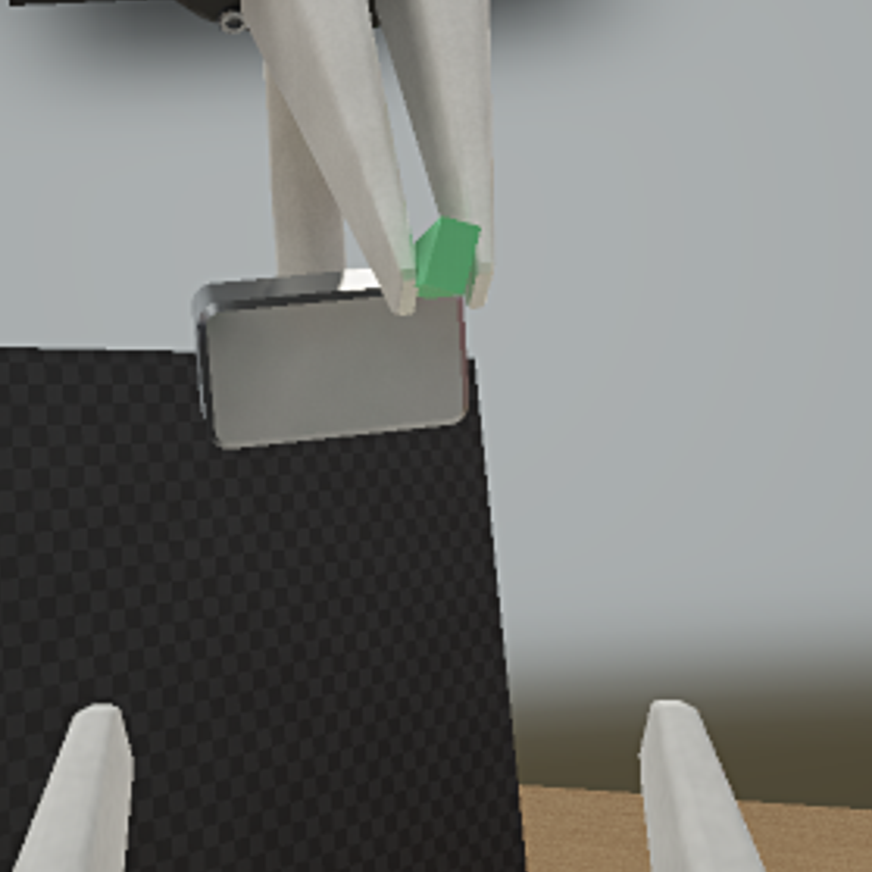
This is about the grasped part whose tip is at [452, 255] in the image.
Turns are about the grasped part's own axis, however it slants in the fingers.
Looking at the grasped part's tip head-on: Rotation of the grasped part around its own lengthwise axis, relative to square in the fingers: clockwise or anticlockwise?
clockwise

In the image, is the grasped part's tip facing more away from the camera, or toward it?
toward

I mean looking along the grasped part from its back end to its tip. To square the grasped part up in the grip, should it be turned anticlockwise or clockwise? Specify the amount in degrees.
20° clockwise

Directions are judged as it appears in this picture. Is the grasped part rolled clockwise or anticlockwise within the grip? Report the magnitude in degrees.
20° clockwise

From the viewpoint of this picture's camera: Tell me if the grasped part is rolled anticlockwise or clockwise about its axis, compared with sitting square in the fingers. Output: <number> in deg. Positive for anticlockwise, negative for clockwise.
-20
